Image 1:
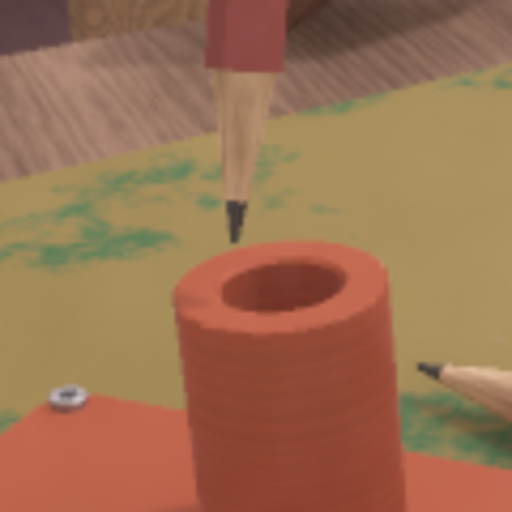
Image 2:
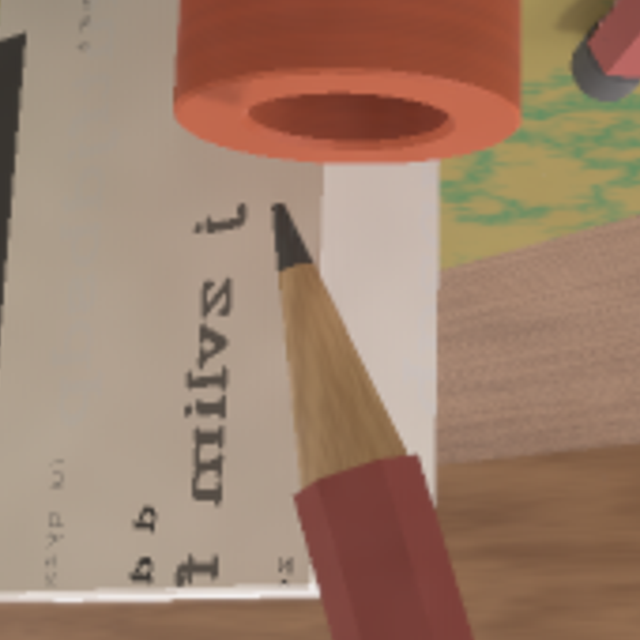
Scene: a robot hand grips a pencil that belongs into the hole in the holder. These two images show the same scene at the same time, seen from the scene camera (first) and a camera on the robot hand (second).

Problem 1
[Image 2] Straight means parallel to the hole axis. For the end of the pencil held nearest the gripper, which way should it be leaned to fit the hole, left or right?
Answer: left
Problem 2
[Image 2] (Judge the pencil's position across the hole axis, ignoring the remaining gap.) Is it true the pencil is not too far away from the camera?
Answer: Yes
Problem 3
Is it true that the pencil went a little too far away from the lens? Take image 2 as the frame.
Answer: No
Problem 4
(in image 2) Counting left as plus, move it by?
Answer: -5.7 mm
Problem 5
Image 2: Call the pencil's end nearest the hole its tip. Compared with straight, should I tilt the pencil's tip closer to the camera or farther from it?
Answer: Closer to the camera.
